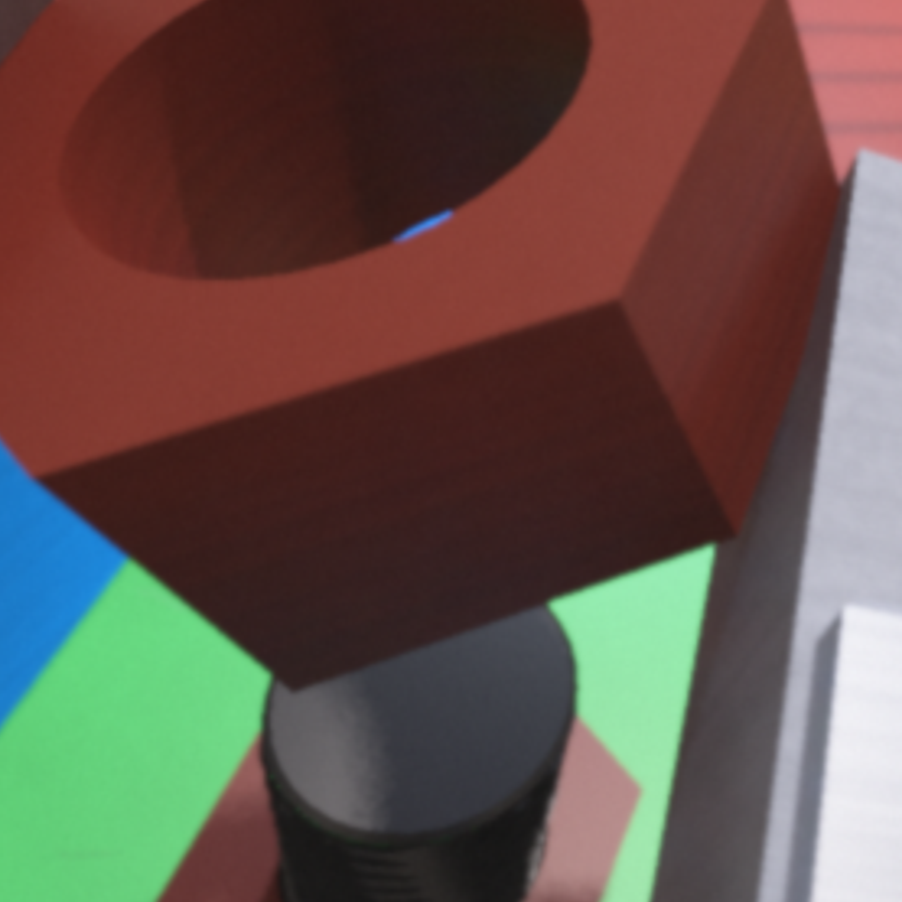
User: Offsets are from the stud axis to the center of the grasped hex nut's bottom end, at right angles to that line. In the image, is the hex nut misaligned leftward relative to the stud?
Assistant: No

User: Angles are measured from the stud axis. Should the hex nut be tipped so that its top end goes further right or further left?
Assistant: right

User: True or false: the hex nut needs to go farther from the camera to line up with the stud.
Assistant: False
